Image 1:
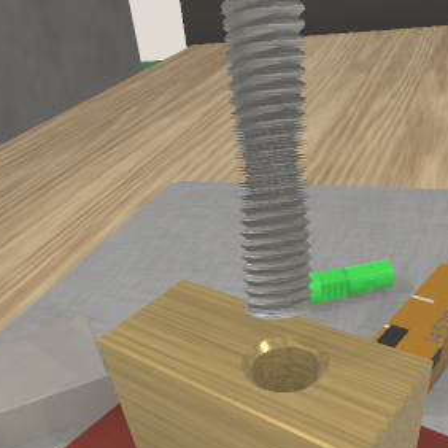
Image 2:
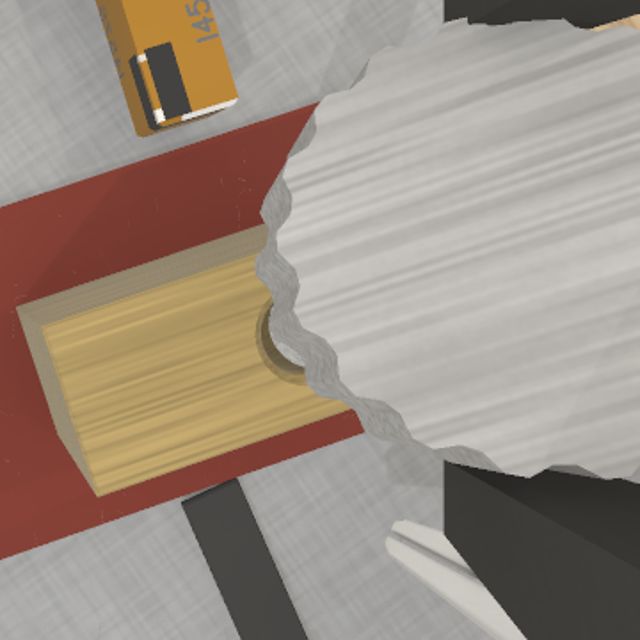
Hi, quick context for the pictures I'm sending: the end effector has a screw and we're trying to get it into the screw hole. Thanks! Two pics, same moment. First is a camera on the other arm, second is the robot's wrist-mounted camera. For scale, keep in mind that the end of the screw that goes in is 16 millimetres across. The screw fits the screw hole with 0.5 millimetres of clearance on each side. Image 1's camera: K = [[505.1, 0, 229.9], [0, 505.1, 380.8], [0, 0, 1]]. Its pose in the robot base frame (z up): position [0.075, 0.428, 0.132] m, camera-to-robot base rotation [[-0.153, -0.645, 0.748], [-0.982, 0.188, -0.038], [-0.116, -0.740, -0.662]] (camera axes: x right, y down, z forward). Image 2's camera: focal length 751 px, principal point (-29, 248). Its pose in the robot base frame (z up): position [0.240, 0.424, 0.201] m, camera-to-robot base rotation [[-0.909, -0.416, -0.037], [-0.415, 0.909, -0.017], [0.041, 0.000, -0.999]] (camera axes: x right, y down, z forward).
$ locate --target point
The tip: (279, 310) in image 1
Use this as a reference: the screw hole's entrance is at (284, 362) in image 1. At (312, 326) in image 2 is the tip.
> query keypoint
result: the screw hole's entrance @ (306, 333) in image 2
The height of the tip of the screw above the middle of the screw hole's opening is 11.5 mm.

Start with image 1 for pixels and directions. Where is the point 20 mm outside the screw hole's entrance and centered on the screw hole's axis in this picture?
(280, 291)

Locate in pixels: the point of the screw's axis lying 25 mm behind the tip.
(273, 197)

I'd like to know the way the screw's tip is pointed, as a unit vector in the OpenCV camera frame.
[0.09, 0.92, 0.39]

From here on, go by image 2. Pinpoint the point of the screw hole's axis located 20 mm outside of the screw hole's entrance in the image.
(363, 346)

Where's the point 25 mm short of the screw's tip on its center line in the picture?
(348, 311)

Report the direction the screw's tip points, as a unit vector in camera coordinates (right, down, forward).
[0.22, 0.19, 0.96]

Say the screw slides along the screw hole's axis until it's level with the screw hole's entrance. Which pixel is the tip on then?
(284, 320)

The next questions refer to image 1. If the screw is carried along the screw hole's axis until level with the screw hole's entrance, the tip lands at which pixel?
(281, 349)

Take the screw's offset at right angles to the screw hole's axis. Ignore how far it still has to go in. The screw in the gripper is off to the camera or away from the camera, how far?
Away from the camera, 5.2 mm.

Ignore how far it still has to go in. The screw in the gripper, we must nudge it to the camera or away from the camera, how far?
To the camera, 5.2 mm.

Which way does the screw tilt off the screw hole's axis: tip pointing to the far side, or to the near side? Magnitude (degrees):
near side, 19 degrees

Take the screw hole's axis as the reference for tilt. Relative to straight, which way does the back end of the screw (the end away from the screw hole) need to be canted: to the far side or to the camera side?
Camera side
